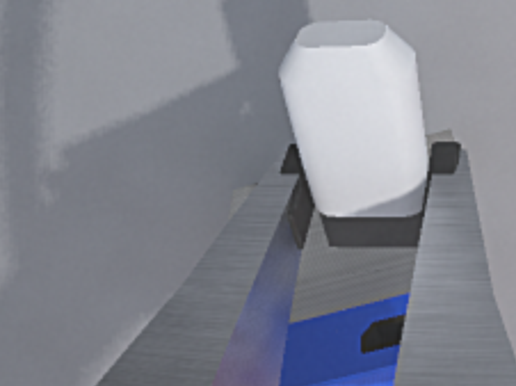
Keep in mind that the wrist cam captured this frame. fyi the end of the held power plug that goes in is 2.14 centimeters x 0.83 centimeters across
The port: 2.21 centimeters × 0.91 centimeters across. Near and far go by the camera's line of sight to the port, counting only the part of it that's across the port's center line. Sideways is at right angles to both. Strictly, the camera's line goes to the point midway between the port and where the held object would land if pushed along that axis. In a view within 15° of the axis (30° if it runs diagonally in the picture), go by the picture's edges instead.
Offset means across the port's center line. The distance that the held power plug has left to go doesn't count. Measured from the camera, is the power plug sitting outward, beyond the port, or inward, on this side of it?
Outward

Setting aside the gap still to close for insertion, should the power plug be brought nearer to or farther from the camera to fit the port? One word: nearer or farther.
nearer

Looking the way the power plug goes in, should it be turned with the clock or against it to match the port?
Against it

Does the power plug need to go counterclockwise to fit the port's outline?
Yes

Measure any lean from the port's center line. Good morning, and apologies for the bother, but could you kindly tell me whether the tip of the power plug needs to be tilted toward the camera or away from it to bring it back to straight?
Toward

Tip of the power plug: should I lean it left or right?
Right.

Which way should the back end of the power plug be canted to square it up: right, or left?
It should be canted left.

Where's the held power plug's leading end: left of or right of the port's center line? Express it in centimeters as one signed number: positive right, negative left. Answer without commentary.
0.37

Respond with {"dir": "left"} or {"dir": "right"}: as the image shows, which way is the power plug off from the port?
{"dir": "right"}
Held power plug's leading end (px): (381, 233)
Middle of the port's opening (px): (404, 328)
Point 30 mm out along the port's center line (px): (364, 238)
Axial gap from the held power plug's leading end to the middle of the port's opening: 2.69 cm
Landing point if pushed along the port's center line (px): (415, 314)
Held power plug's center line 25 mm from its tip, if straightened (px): (343, 140)
